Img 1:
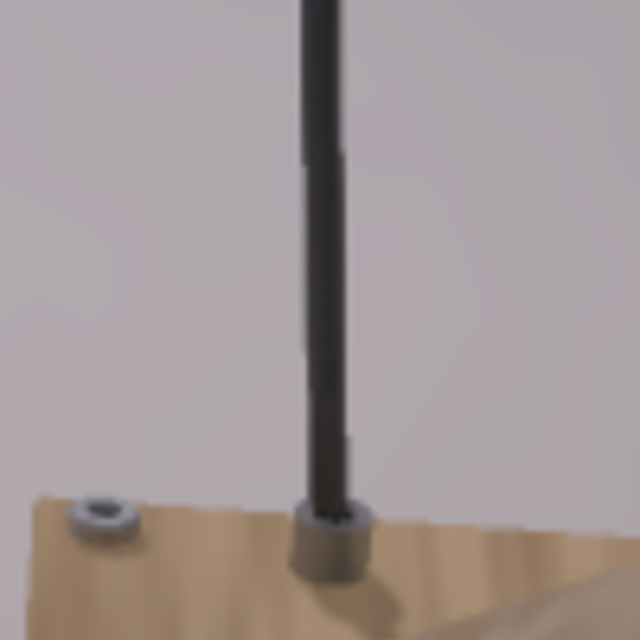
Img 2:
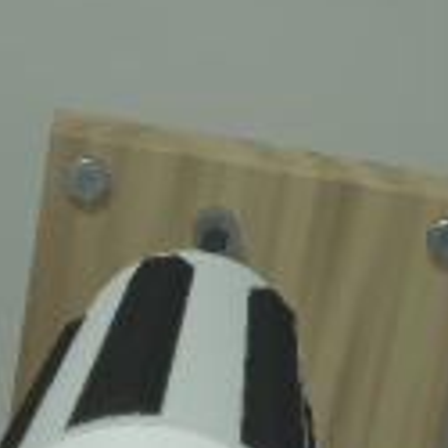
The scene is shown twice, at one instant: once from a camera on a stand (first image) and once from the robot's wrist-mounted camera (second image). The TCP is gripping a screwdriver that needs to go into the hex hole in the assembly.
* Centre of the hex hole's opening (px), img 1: (334, 513)
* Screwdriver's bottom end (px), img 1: (328, 509)
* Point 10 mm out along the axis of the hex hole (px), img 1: (345, 396)
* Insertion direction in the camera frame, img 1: [-0.10, 0.89, 0.45]
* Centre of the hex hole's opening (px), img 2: (216, 239)
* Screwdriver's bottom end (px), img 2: (212, 238)
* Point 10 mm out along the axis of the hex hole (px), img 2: (220, 261)
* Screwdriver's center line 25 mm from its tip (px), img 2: (204, 278)
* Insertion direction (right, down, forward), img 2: [-0.08, -0.33, 0.94]
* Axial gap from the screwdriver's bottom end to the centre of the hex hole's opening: 0 mm
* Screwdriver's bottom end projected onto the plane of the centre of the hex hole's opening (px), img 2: (212, 238)
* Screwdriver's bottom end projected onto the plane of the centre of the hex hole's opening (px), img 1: (328, 512)

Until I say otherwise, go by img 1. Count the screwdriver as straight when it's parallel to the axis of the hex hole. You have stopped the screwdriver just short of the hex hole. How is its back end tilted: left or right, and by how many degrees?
Left, 6°

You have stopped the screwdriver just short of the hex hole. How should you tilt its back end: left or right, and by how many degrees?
Right, 6°

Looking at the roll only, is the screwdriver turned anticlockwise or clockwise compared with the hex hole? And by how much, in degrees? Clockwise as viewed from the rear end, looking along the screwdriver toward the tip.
Unclear from this view: probably between 5 degrees clockwise and 31 degrees anticlockwise. A closer look or another angle would help.

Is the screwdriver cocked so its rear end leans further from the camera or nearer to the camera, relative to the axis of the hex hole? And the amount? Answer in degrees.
Further, 4 degrees

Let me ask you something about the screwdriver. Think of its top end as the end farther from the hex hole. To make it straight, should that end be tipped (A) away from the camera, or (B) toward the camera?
B

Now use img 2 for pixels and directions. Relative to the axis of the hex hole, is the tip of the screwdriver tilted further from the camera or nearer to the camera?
Further
